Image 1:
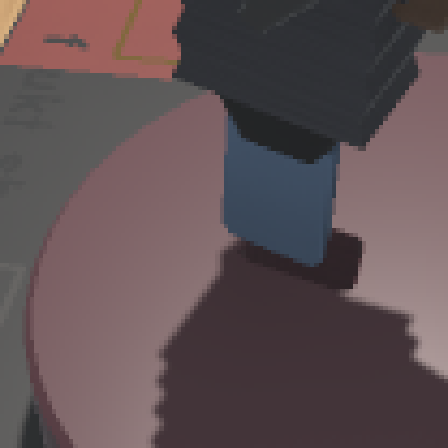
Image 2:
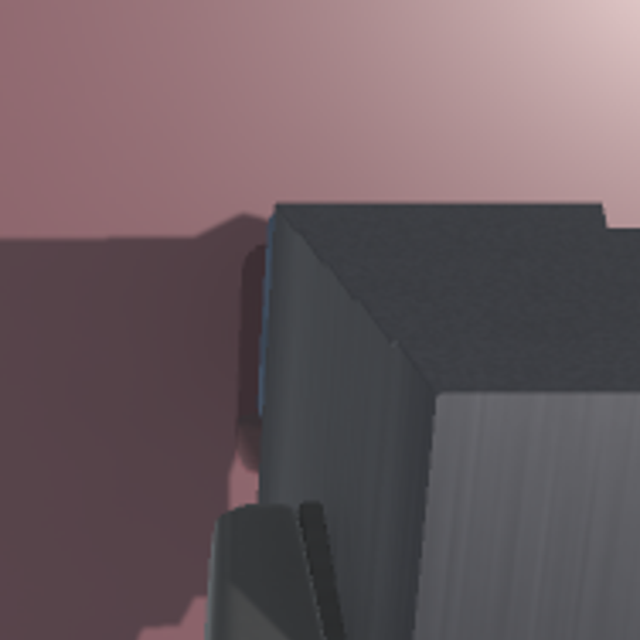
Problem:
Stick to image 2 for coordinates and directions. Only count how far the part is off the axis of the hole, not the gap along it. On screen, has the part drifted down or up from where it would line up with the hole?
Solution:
Up

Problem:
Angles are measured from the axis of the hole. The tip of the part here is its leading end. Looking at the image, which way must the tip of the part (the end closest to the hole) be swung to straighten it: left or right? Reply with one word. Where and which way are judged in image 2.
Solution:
right

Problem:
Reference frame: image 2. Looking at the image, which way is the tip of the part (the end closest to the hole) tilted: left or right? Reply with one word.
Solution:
left

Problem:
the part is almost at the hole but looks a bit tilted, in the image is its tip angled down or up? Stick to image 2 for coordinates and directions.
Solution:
its tip is angled up.
